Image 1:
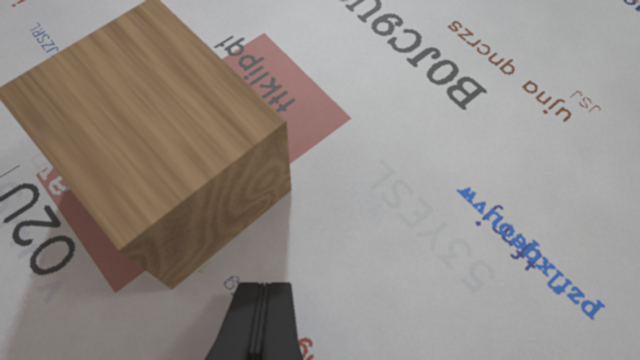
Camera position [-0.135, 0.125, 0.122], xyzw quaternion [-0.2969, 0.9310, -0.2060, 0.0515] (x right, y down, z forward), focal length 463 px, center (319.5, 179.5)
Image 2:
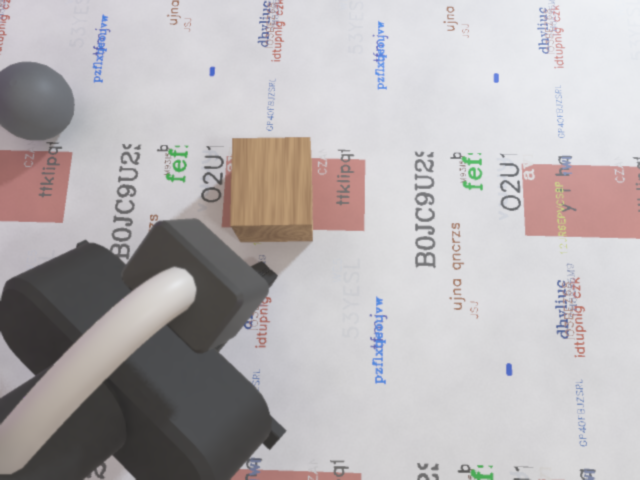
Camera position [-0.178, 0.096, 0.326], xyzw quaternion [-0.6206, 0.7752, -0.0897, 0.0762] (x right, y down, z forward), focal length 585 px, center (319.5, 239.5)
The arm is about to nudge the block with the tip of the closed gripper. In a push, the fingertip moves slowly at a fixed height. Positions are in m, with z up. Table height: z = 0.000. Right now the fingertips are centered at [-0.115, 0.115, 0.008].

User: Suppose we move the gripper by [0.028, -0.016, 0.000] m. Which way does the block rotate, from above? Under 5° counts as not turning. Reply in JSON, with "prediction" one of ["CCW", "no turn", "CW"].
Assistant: {"prediction": "CCW"}

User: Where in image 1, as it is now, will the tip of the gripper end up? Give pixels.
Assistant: [220, 186]

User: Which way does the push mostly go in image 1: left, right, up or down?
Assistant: up
